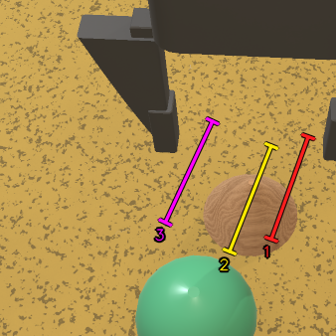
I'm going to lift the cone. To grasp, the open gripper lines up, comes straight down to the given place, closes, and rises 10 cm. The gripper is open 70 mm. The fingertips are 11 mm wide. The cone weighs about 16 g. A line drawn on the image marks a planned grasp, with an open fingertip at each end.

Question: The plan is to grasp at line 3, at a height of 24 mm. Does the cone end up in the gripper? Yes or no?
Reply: No
